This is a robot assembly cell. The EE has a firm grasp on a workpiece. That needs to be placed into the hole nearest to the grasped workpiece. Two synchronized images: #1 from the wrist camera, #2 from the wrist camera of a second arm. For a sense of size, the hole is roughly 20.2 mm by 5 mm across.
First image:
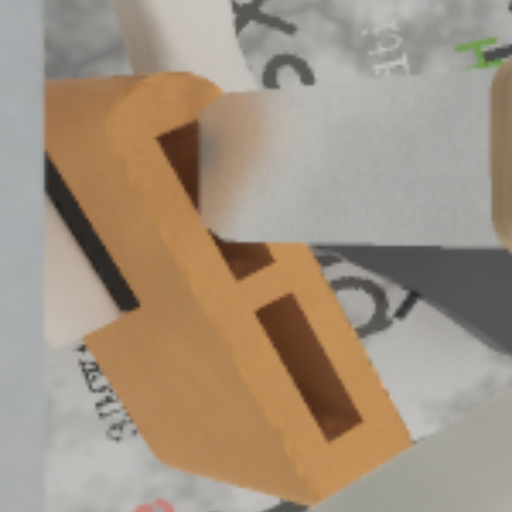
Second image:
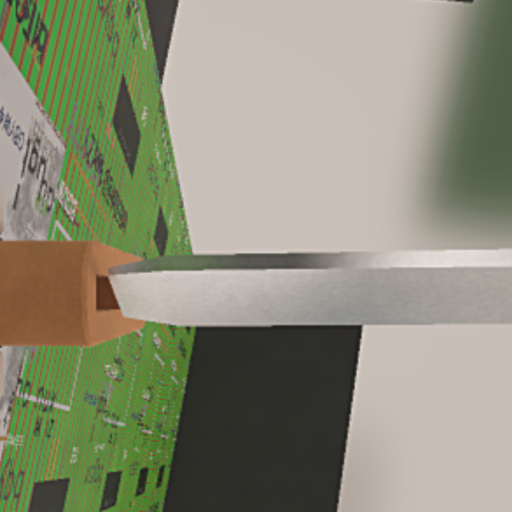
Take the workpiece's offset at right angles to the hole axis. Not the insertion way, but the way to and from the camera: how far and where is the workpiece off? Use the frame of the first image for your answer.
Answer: 2.3 mm too close to the camera
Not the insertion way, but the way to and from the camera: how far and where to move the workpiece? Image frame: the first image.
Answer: 2.3 mm farther from the camera
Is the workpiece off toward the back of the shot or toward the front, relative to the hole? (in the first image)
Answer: Toward the front
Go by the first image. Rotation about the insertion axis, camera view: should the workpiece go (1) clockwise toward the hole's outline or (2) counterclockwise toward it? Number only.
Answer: 2
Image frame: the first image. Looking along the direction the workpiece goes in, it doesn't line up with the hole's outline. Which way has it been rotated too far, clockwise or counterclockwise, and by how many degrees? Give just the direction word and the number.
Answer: clockwise 26
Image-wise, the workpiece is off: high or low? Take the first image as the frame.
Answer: High
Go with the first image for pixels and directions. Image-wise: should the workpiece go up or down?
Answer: Down
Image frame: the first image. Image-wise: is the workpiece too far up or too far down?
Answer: Too far up
